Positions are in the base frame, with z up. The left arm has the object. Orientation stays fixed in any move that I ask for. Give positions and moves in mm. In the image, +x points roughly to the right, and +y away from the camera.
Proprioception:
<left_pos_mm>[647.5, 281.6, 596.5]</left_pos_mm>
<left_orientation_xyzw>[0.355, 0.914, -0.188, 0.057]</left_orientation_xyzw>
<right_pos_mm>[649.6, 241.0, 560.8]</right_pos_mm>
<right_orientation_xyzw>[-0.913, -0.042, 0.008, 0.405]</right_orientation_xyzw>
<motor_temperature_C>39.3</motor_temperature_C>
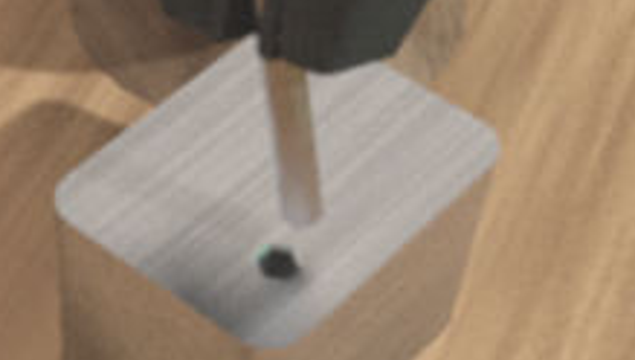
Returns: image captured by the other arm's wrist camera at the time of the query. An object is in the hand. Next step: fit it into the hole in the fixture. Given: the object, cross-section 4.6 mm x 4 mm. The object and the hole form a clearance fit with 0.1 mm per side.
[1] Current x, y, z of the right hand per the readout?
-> [649.6, 241.0, 560.8]
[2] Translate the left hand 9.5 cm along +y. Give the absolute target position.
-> [647.5, 376.6, 596.5]
